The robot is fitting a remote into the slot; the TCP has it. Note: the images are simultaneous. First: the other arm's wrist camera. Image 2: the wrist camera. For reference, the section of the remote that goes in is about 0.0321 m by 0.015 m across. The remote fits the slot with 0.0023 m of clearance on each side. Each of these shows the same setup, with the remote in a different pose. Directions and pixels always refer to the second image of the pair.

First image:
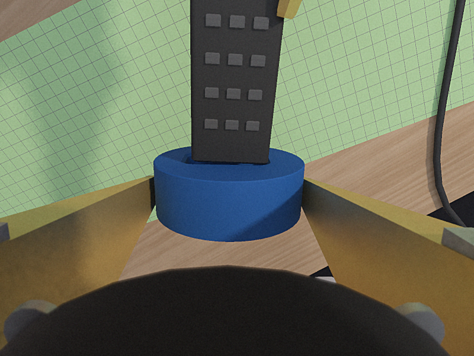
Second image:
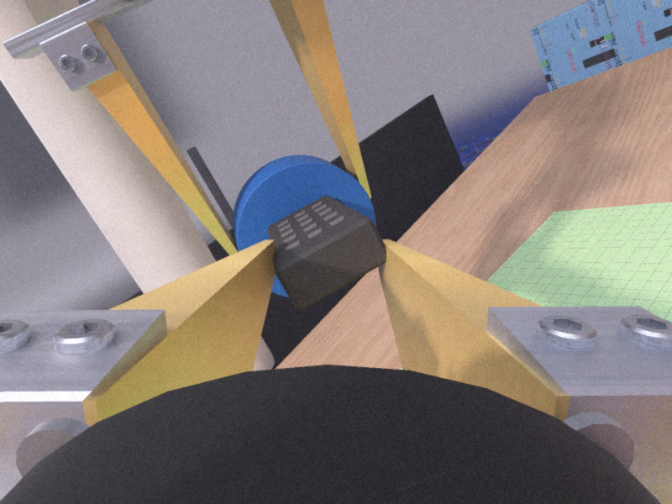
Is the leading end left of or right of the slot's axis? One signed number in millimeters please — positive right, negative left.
-4.3

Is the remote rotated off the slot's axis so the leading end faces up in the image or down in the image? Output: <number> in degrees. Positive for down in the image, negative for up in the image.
9

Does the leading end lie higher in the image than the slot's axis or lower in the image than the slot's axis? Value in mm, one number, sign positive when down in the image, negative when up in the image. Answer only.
-5.5

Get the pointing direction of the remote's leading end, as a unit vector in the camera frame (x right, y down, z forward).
[-0.17, -0.20, 0.97]

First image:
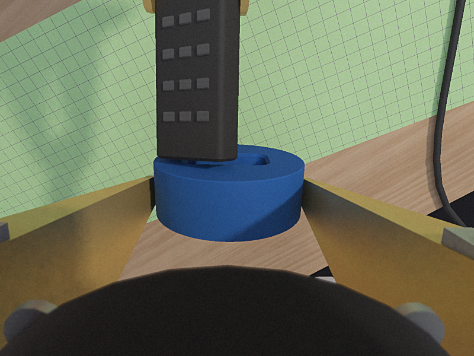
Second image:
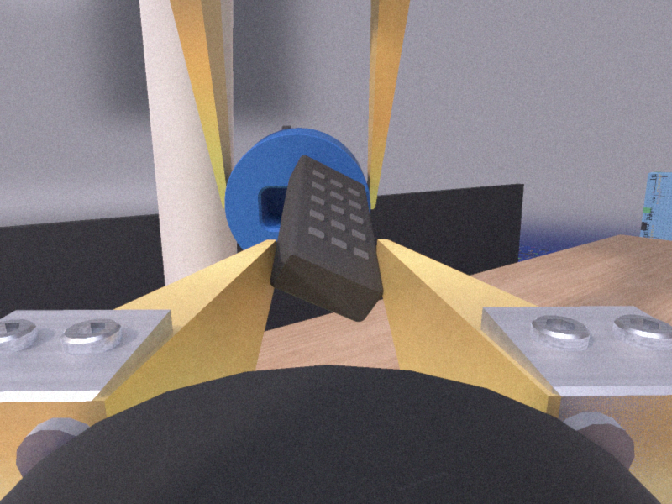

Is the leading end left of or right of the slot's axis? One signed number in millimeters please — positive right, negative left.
12.1

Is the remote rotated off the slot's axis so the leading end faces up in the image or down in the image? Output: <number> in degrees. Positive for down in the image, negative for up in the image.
-10

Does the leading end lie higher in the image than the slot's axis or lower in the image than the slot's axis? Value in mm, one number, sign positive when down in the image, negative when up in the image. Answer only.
-12.7

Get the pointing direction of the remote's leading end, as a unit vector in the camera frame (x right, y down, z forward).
[-0.01, -0.51, 0.86]

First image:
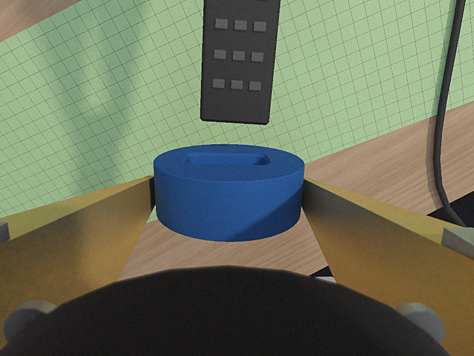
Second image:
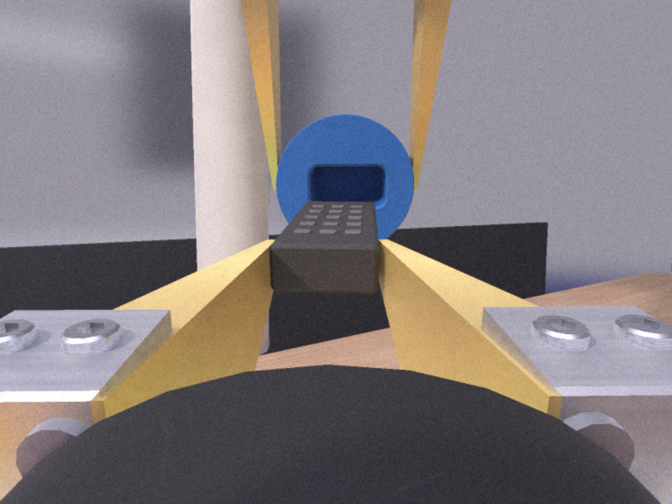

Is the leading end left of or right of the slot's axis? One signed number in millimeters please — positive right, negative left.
-3.5

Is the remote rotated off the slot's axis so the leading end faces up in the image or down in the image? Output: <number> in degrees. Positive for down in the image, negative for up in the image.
0

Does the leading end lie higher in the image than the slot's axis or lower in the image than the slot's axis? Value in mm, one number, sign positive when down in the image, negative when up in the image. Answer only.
12.1

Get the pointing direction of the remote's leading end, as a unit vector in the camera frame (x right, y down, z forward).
[0.08, -0.25, 0.96]

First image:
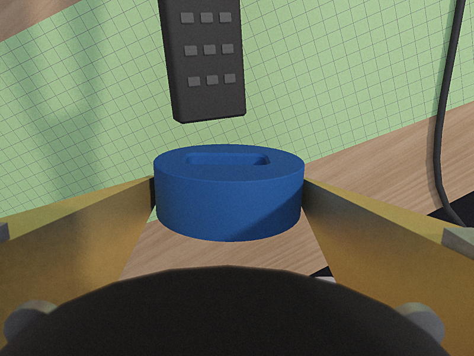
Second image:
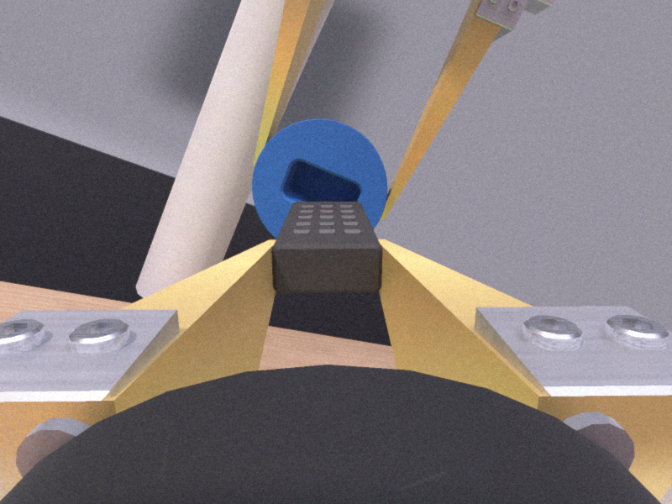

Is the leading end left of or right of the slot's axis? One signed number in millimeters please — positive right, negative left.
4.3

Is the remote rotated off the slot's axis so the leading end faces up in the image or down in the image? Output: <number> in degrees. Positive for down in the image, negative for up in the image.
-1

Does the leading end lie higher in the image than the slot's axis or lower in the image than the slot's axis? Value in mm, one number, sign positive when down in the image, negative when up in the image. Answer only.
9.9

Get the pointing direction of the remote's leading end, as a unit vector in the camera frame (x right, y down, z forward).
[-0.01, -0.25, 0.97]

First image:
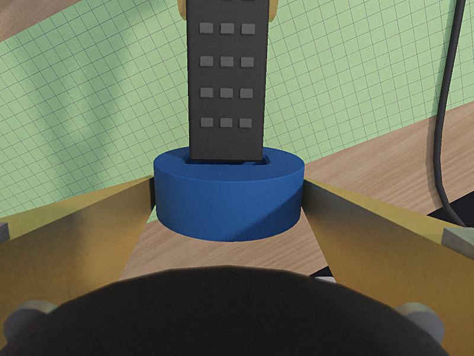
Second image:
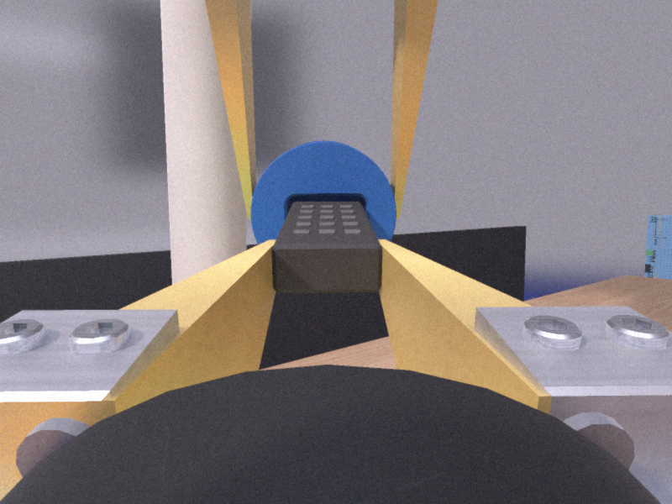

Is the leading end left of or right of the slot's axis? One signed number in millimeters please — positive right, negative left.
0.0

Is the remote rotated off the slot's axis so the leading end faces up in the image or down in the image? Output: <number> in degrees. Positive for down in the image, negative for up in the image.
0

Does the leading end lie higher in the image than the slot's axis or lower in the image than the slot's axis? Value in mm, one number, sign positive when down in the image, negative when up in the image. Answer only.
0.0

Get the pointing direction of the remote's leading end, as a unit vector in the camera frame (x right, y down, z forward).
[-0.01, -0.25, 0.97]

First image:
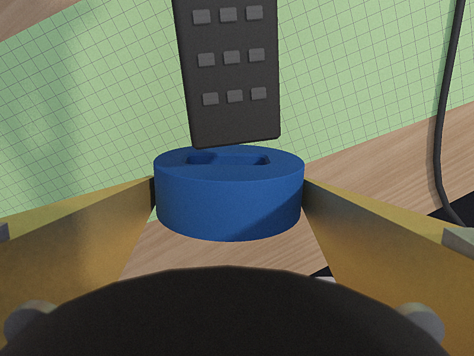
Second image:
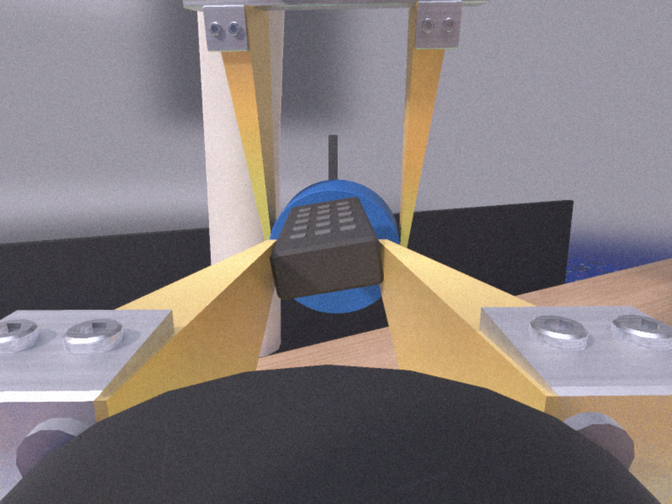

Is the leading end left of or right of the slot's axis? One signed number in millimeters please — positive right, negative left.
-9.5

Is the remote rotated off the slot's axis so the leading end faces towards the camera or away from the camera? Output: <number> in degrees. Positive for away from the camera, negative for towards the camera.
7

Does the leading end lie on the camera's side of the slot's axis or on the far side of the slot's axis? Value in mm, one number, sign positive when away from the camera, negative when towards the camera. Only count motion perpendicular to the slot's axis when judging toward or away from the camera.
-22.3

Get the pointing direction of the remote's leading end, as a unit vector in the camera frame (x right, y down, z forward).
[-0.01, -0.25, 0.97]
